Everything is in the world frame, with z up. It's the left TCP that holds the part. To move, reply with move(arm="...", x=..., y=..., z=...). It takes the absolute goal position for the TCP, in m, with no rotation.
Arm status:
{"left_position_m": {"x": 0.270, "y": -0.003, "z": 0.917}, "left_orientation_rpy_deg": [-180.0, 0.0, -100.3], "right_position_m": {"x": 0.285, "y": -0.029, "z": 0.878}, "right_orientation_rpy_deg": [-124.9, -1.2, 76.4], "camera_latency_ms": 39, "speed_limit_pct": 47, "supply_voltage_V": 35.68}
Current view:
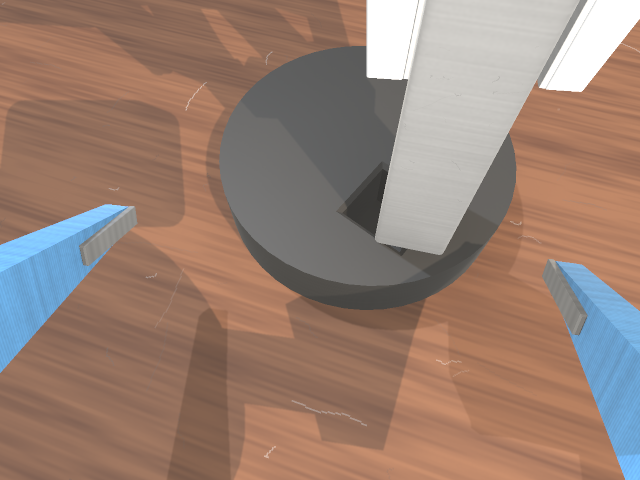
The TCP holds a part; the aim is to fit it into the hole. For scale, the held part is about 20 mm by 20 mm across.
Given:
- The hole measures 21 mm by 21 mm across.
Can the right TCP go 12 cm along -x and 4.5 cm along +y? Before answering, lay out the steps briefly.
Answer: Now at {"x": 0.285, "y": -0.029, "z": 0.878}
Move by {"x": -0.120, "y": 0.045, "z": 0.000}
x: 0.285 - 0.120 = 0.165
y: -0.029 + 0.045 = 0.016
z: 0.878 + 0.000 = 0.878
Answer: move(arm="right", x=0.165, y=0.016, z=0.878)
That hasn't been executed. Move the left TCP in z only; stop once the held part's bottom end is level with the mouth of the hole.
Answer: move(arm="left", x=0.270, y=-0.003, z=0.917)
